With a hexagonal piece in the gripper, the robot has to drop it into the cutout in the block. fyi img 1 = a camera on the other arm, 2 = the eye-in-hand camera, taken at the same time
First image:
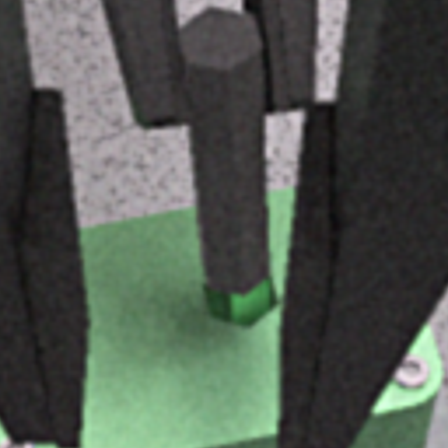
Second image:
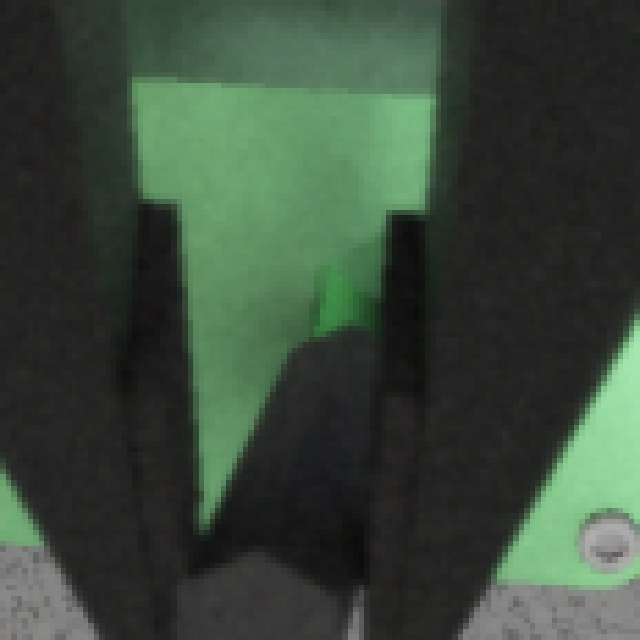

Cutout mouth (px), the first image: (240, 294)
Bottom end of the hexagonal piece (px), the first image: (235, 267)
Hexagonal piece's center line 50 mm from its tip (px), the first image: (220, 48)
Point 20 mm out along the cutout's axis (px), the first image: (240, 226)
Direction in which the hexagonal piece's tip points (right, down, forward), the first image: [0.02, 0.49, 0.87]
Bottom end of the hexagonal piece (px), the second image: (347, 387)
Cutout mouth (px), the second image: (377, 307)
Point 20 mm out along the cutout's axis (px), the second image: (358, 382)
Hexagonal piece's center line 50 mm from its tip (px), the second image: (260, 622)
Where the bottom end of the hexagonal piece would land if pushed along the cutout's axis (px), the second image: (360, 338)
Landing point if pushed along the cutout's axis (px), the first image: (236, 311)
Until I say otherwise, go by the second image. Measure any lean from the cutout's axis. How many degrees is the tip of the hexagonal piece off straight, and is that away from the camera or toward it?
2°, away from the camera
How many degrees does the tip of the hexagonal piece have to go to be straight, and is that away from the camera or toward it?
2°, toward the camera
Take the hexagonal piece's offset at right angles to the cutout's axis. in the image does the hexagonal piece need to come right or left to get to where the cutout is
right
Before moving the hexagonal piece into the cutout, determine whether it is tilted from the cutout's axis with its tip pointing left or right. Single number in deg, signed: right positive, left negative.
2
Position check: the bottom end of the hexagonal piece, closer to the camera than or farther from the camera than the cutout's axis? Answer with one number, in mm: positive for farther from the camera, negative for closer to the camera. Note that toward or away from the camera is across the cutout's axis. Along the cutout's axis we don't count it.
3.3
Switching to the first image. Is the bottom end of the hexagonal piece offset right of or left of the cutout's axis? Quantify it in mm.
Left, 0.8 mm
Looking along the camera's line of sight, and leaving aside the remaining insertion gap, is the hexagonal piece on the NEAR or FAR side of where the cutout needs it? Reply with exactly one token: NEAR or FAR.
NEAR
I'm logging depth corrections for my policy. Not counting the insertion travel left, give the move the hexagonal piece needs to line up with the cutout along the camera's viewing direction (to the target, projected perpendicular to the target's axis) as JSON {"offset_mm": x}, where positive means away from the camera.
{"offset_mm": 3.3}
